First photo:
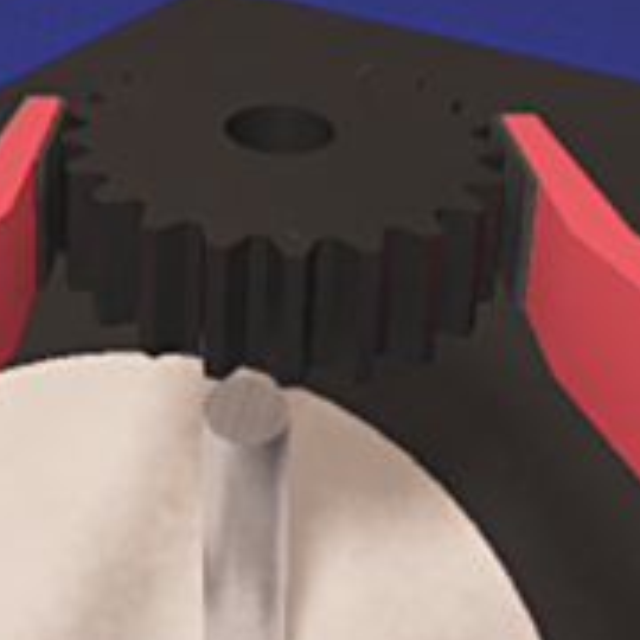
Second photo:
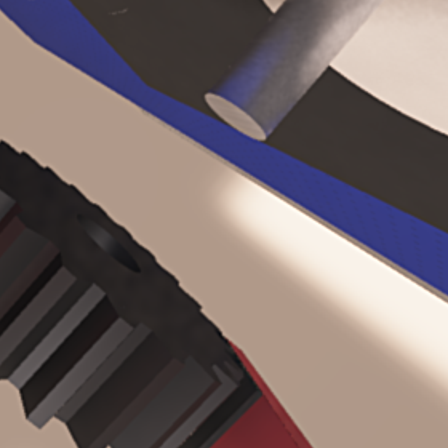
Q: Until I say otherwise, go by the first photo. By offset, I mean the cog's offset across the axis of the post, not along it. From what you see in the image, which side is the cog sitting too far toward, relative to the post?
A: The right
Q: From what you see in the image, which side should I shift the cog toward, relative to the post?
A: The left
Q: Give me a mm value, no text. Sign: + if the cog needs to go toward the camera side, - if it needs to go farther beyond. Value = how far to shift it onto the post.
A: -3
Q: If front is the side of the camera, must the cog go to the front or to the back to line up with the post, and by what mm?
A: To the back, 3 mm.
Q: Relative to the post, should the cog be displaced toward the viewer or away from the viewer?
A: Away from the viewer
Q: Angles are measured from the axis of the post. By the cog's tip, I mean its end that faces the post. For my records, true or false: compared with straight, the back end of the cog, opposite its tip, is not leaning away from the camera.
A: False
